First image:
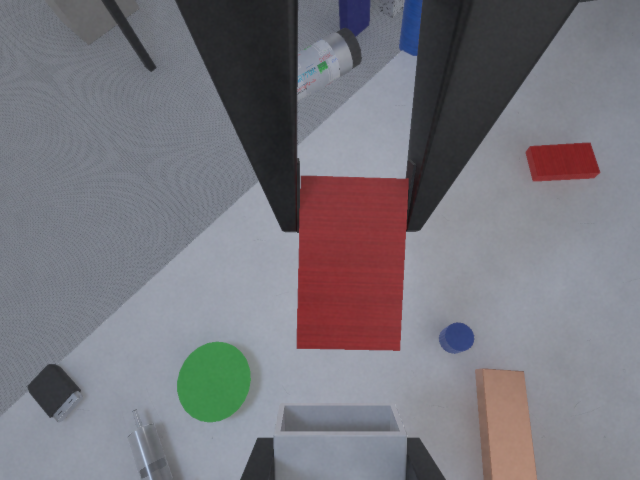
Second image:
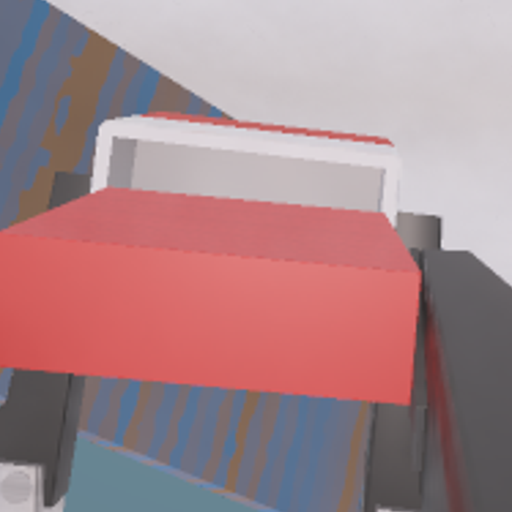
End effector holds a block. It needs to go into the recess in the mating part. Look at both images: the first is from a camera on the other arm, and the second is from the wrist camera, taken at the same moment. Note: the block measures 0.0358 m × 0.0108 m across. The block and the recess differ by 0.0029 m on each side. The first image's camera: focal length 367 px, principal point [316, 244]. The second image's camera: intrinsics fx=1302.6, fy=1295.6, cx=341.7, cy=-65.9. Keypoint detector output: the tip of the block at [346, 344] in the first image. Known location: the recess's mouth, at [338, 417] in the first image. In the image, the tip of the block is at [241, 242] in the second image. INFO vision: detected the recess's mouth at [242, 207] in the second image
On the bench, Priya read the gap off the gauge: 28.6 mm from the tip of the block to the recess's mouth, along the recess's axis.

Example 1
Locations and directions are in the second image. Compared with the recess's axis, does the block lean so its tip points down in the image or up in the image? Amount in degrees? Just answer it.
down, 1°

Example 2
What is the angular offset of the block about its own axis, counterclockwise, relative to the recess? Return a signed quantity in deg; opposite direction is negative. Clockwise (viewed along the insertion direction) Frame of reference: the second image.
+1

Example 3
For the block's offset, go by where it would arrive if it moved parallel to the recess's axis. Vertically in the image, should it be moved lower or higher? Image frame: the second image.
Higher

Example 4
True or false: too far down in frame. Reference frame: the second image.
True

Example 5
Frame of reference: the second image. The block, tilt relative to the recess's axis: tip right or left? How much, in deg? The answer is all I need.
left, 2°

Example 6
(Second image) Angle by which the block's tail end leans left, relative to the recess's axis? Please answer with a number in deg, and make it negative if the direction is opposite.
-2

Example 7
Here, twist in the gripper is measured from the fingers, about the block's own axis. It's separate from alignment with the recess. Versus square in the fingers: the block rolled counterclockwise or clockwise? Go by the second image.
clockwise
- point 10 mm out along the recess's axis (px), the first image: [338, 391]
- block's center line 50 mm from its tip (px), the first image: [351, 203]
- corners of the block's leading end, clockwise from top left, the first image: [297, 338], [393, 340], [400, 350], [296, 348]
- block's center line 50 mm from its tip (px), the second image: [210, 302]
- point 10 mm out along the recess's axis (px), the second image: [236, 214]
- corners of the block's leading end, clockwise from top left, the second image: [107, 186], [384, 212], [377, 298], [97, 272]
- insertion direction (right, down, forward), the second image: [0.01, 0.11, 0.99]
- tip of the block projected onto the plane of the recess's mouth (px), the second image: [258, 218]
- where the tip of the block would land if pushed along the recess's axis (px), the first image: [346, 419]
